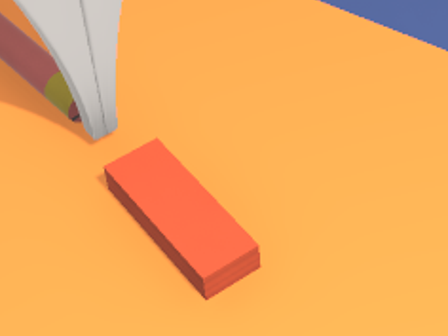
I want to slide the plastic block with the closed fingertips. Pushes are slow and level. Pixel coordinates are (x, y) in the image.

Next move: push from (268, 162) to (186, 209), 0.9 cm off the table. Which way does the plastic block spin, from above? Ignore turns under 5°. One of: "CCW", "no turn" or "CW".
no turn
